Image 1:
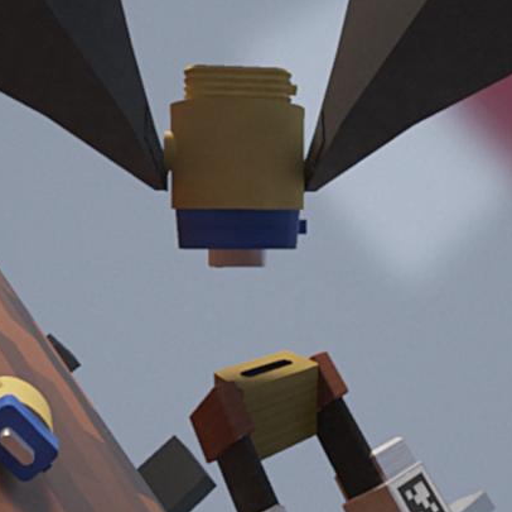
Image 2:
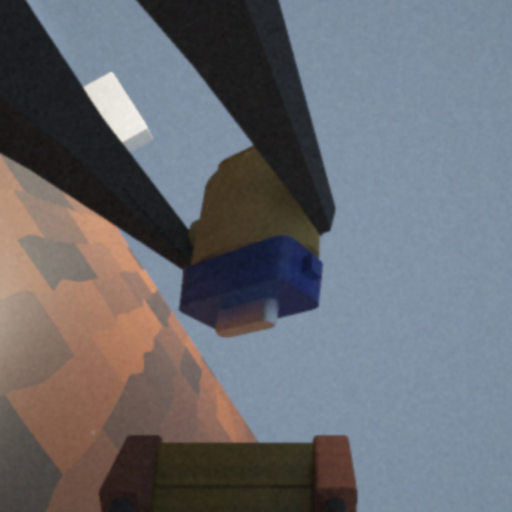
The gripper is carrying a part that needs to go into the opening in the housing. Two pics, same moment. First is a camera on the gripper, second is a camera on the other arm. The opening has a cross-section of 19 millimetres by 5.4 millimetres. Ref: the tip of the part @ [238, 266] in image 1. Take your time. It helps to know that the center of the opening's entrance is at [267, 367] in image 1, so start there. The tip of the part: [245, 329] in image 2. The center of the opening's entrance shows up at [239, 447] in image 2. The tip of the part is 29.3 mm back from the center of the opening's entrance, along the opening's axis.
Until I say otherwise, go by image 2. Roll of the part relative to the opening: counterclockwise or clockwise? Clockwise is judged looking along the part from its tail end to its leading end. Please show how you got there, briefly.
Across its leading end, its midline runs from [219, 335] to [272, 323]
Matched to the opening, that would run from [210, 328] to [279, 331]
So it's rolled about 34° clockwise
=> Clockwise
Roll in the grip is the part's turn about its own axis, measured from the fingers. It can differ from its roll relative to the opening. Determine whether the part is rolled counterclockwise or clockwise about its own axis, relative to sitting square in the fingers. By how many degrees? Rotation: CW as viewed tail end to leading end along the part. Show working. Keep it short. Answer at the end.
Across its leading end, its midline runs from [219, 335] to [272, 323]
Square in the fingers, that would run from [219, 335] to [272, 323]
So it's rolled about 0°
=> 0°
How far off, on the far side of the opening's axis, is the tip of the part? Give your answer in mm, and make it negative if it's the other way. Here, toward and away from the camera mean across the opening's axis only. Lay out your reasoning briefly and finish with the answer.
Image 2: leading end at [245, 329], opening at [239, 447]
Image 1: leading end at [238, 266], opening at [267, 367]
Let g be the gap along the axis, d the offset away from image 2's camera, and s the offset to the right in image 2
s ≈ -0.1 mm
In image 2 it looks 27.7 mm out along the axis: 0.99 g - 0.11 d = 27.7
In image 1 it looks -9.3 mm across the axis (right is positive): -0.7 d + 0.71 s = -9.3
Solving: g = 29.4 mm, d = 13.2 mm
=> +13.2
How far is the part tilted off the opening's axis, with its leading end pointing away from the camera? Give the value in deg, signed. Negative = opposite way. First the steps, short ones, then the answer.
Leading end at [245, 329]
50 mm back along its center line: [260, 177]
If it were straight, that would be at [253, 171]
The difference has a component of 5.1 px away from the camera
At about 2.03 px/mm, that's 5.1 / 2.03 = 2.5 mm
Its tail end leans asin(2.5 / 50) = 3° that way, so its leading end points toward the camera
=> -3
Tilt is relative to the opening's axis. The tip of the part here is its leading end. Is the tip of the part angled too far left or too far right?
Too far left
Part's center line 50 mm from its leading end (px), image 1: [238, 102]
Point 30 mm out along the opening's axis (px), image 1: [267, 270]
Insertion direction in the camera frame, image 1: [-0.01, 0.99, 0.15]
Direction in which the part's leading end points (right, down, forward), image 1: [-0.01, 1.00, 0.08]
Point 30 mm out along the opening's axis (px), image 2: [246, 307]
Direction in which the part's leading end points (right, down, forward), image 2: [-0.04, 0.86, -0.51]
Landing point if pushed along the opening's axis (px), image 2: [238, 454]
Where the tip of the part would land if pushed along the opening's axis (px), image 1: [238, 356]
